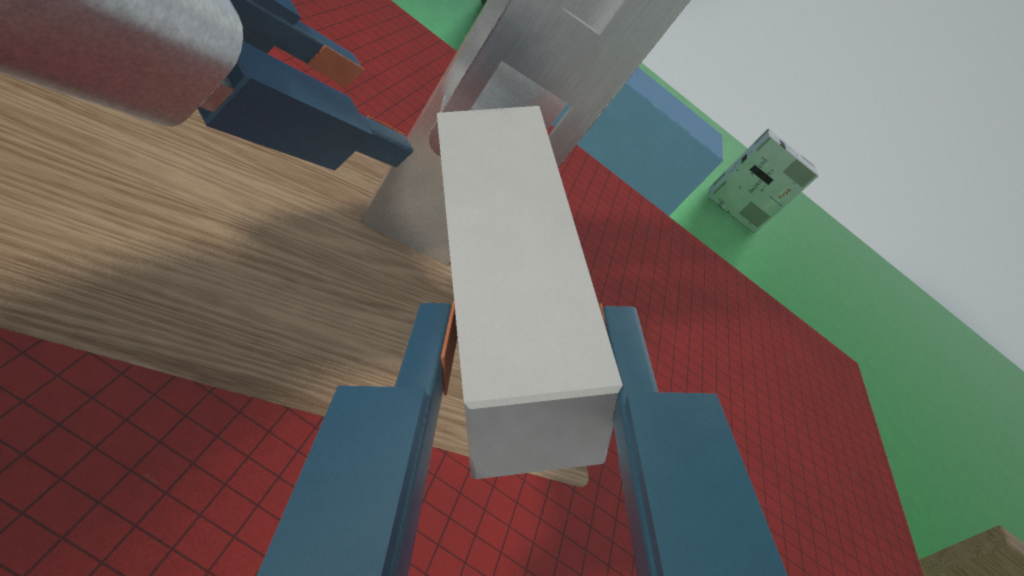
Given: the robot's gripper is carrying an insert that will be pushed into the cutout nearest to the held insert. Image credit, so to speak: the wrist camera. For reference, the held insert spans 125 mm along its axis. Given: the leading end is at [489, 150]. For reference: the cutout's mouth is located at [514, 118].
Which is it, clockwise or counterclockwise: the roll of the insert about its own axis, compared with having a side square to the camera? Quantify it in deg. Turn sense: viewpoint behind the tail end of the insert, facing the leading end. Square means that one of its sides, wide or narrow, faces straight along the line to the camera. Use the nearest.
Clockwise, 7.4 degrees
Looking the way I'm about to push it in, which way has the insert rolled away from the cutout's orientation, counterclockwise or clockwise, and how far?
Counterclockwise, 32.9°.
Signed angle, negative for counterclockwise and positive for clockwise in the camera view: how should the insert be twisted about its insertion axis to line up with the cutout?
32.9°
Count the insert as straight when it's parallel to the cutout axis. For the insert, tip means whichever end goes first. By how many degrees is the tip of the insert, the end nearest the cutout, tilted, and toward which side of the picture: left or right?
10.0° to the left
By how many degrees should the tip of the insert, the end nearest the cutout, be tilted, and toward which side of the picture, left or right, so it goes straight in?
10.0° to the right
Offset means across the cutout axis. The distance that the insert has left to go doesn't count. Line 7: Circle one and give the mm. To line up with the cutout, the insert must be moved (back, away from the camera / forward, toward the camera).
Back, away from the camera, 8.5 mm
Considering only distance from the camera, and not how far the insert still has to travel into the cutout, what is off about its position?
It is too close to the camera
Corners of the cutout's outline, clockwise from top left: [501, 60], [573, 107], [526, 168], [458, 128]
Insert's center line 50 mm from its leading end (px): [505, 238]
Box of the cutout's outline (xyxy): [458, 60, 573, 168]
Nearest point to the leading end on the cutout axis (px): [511, 172]
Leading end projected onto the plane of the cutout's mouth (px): [495, 97]
